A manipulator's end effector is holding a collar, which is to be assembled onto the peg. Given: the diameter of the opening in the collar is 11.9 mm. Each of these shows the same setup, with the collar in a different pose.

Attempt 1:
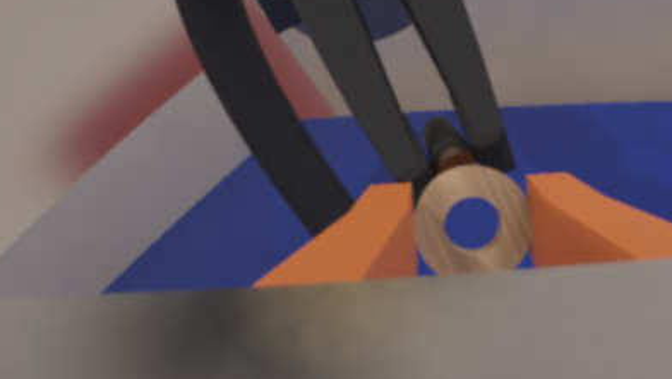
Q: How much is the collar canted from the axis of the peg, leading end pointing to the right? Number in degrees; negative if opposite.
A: 2
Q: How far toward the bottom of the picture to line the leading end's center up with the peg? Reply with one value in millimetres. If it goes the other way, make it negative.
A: -7
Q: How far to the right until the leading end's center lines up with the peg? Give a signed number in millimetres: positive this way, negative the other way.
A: -1
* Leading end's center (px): x=471, y=222
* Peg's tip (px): x=459, y=174

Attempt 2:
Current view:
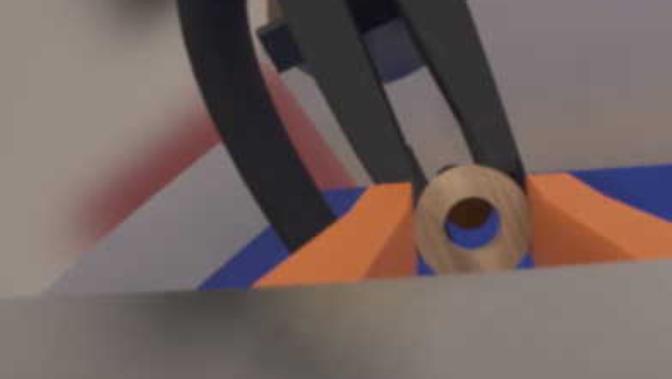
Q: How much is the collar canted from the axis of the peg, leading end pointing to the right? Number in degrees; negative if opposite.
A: 0
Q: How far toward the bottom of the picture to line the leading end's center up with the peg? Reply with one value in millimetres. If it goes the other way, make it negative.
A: -3
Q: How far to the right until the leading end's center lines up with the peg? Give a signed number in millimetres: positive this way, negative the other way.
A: 0
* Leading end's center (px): x=471, y=222
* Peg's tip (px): x=468, y=206

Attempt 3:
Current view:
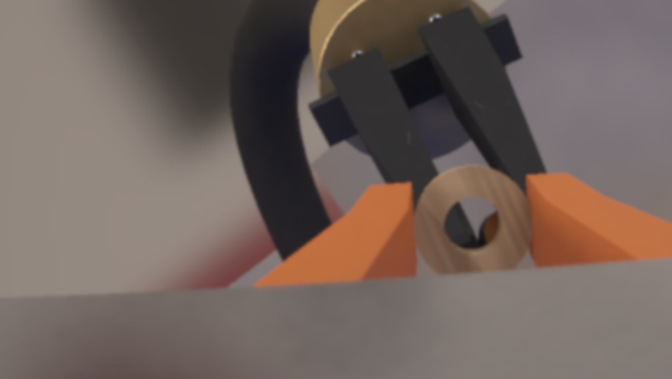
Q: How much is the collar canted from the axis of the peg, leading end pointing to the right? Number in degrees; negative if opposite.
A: -4
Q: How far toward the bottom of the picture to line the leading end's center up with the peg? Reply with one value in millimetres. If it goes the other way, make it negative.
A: 1
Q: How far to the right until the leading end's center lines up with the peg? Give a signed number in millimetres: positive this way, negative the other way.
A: 8
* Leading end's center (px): x=471, y=222
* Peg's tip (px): x=506, y=230

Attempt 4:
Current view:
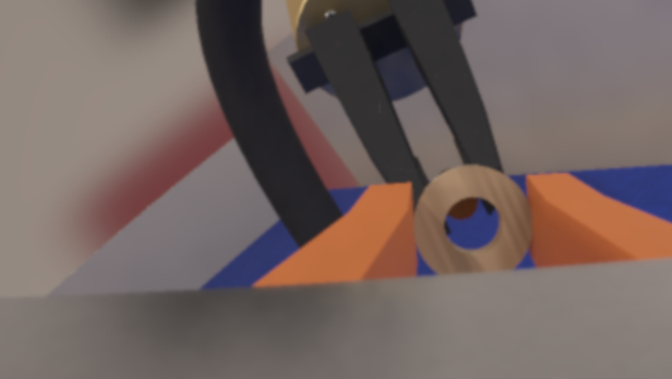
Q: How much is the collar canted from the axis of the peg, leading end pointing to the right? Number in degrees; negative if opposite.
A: 0
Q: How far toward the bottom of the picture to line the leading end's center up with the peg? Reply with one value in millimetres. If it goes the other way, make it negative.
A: 0
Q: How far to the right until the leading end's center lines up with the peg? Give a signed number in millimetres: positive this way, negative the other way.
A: 0
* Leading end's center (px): x=471, y=222
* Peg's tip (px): x=460, y=202

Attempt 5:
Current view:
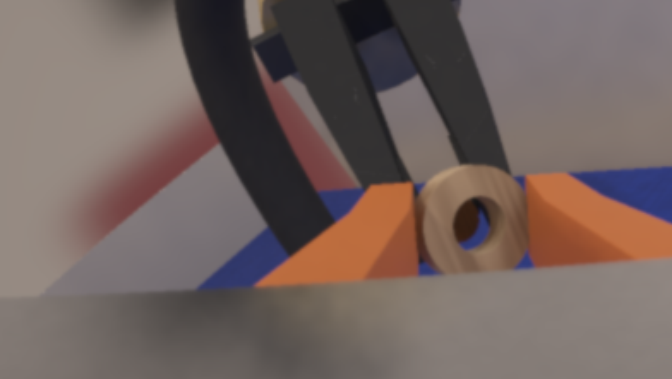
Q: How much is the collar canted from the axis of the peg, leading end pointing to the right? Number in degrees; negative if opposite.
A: -20
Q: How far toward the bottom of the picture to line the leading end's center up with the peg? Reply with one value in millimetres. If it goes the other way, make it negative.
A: 0
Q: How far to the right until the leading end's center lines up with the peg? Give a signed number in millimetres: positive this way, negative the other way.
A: -2
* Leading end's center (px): x=464, y=222
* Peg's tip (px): x=456, y=220

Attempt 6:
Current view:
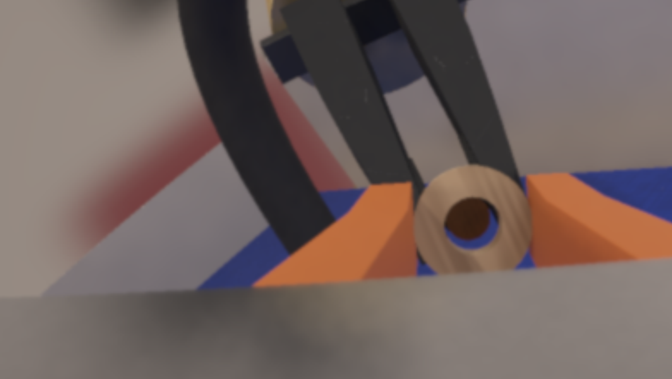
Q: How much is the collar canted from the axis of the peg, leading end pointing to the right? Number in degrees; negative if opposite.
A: 0
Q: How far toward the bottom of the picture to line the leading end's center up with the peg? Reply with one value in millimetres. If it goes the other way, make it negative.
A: 0
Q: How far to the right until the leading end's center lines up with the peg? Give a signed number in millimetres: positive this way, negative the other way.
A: 0
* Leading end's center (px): x=471, y=222
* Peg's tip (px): x=468, y=218

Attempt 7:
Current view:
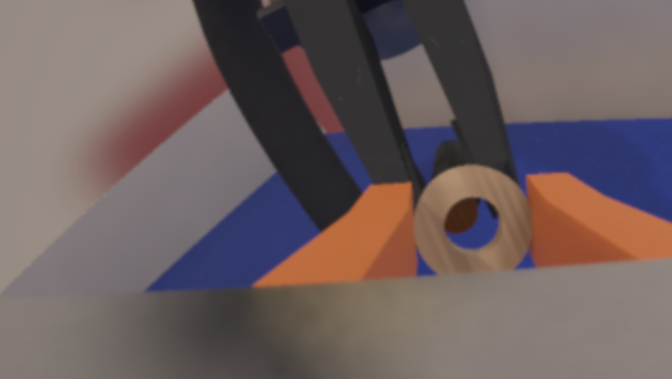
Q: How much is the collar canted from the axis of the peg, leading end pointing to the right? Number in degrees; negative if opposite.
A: -1
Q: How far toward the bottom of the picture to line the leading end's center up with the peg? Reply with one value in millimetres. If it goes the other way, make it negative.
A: -1
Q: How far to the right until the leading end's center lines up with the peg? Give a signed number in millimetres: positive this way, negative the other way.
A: -3
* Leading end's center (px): x=471, y=222
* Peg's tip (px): x=456, y=211

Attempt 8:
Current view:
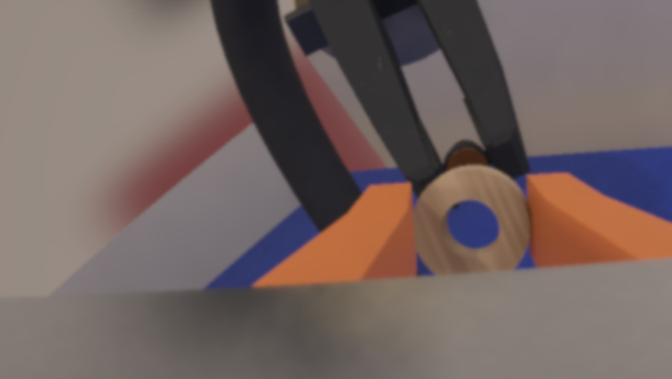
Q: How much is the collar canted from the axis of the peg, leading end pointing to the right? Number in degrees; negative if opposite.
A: 8
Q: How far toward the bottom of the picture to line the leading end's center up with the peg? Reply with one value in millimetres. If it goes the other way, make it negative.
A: -10
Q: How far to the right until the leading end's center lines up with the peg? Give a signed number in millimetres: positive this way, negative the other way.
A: -1
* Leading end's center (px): x=474, y=221
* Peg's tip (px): x=467, y=169
